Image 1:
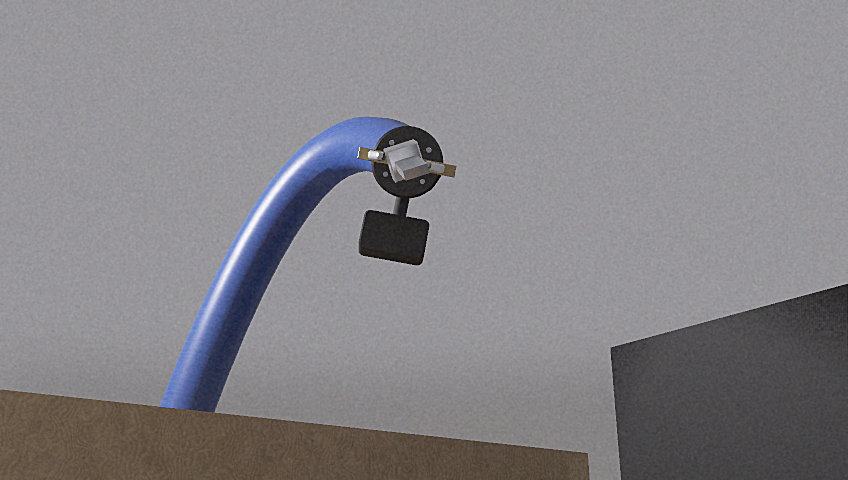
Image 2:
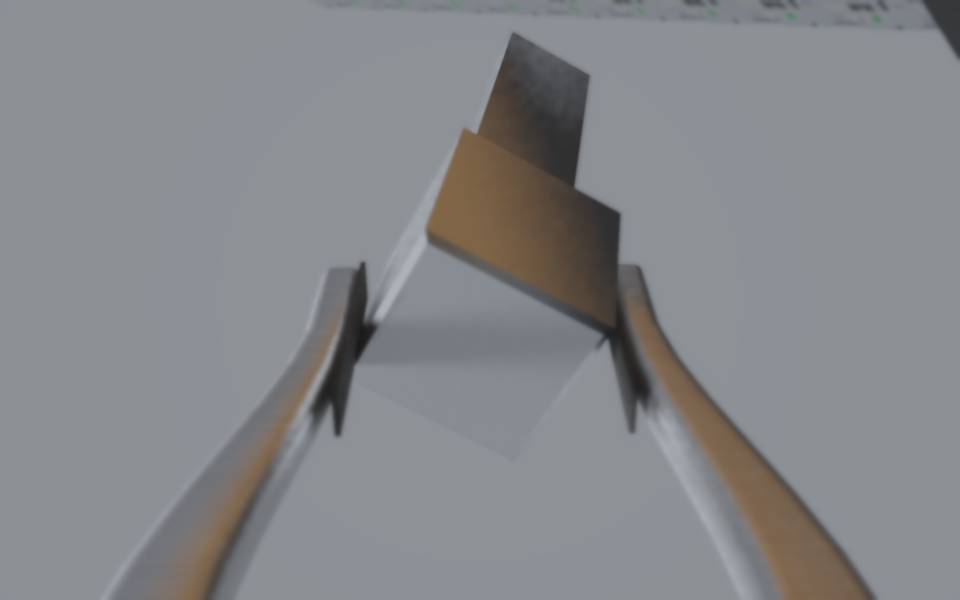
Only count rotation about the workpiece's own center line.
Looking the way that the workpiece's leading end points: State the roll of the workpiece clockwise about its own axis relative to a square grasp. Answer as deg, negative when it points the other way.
28
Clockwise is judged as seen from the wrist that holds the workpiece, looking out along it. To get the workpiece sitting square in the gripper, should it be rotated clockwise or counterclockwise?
Counterclockwise
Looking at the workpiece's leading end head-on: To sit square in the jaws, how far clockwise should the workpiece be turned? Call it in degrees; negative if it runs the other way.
28
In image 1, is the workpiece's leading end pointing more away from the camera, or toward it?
Toward
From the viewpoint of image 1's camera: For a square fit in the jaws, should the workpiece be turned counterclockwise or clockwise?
Clockwise
